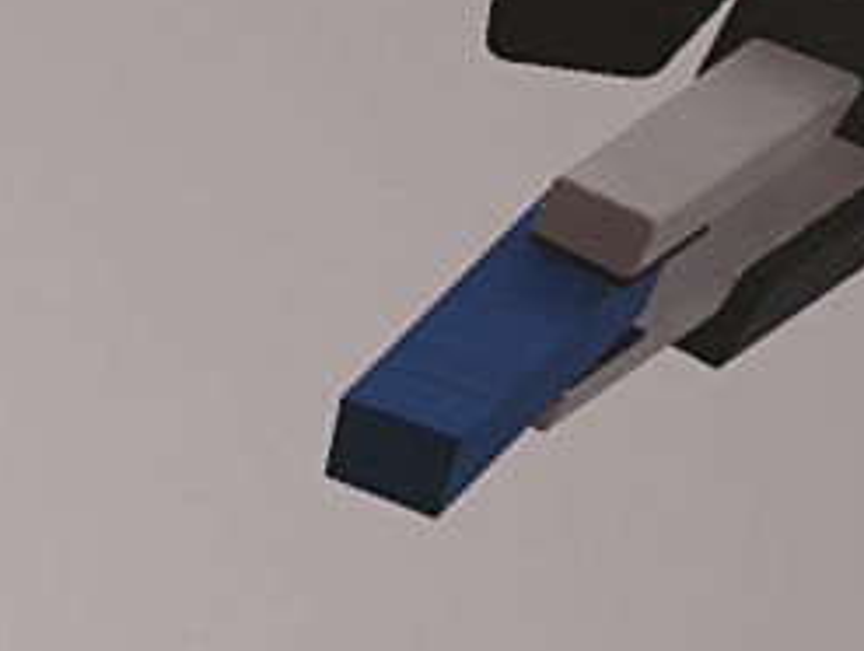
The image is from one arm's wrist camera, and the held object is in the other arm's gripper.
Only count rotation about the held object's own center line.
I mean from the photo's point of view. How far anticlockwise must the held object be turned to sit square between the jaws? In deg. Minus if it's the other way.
-5
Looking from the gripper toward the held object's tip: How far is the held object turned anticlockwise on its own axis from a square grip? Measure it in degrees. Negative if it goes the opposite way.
-5
